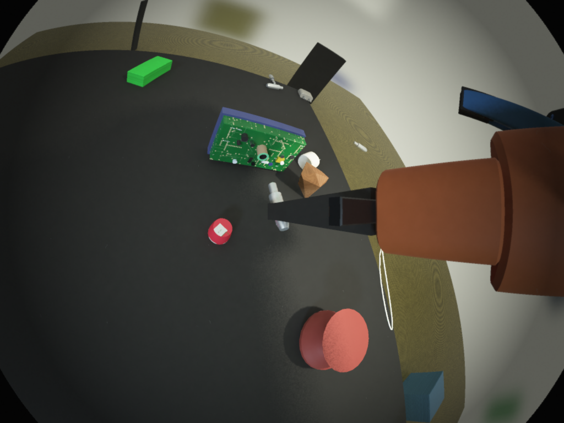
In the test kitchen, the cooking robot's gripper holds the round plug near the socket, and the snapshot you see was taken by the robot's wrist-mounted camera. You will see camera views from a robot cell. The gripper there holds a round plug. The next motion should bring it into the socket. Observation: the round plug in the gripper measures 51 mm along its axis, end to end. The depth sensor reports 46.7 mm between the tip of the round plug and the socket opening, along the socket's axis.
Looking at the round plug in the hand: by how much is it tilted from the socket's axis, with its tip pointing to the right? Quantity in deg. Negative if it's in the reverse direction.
-3.7

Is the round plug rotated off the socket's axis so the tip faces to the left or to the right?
Left

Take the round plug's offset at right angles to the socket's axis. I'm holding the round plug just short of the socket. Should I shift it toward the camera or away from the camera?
I should shift it away from the camera.

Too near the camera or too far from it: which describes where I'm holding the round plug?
Too near the camera.

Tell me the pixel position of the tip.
(271, 183)

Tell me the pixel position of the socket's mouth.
(263, 156)

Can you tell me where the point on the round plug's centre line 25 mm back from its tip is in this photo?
(277, 204)

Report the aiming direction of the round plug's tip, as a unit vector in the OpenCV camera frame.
[-0.25, -0.89, 0.38]

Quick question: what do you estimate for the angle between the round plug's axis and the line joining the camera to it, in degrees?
59.0°

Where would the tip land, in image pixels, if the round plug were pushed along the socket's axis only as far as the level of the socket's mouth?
(265, 151)
